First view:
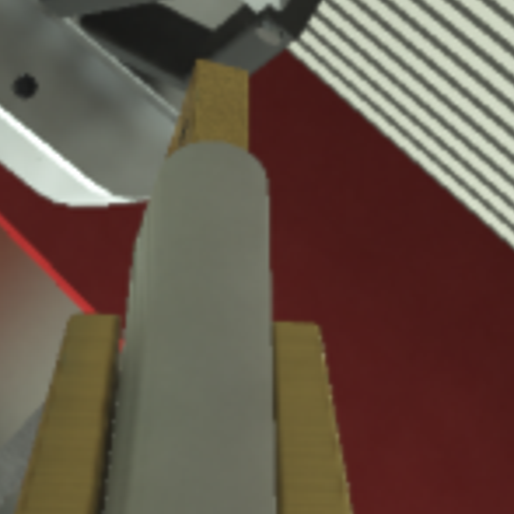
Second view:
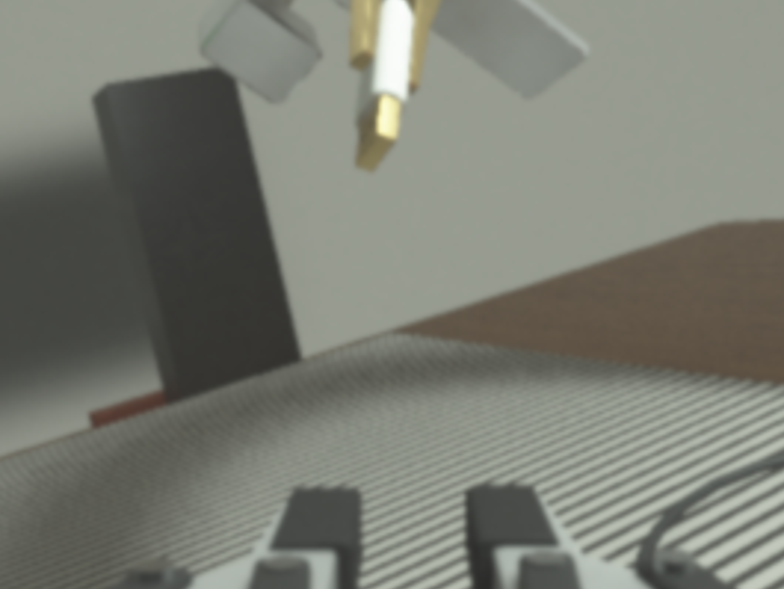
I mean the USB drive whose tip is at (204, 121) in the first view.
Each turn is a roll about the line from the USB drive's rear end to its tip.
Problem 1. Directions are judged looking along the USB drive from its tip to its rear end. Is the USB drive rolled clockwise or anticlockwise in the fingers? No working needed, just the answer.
anticlockwise
